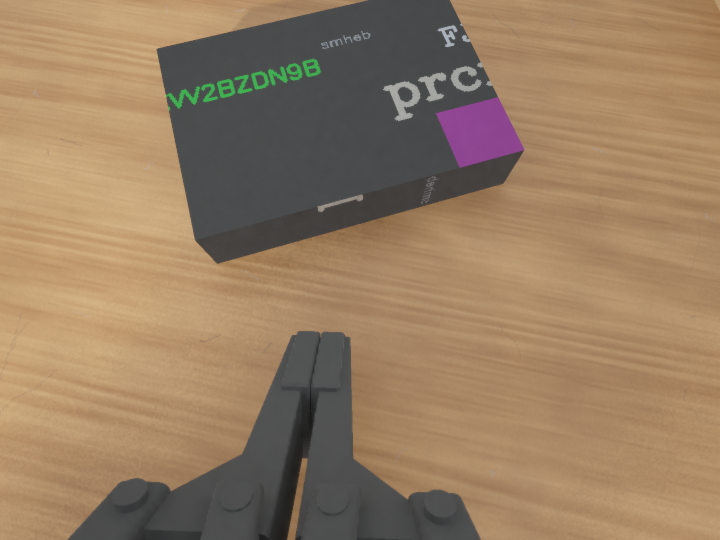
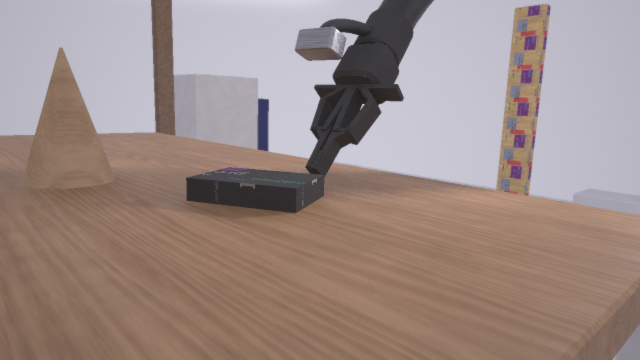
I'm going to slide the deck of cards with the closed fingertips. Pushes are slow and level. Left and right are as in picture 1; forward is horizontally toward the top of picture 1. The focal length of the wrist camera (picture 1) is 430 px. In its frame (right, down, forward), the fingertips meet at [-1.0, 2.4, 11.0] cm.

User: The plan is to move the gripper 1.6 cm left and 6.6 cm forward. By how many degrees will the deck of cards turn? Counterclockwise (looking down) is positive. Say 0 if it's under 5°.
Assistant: -25

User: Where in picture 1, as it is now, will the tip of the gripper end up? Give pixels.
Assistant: [274, 144]

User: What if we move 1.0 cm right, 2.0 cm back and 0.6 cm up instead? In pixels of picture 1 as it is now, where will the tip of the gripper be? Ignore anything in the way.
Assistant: [358, 453]

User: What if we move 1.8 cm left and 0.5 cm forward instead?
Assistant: [253, 345]
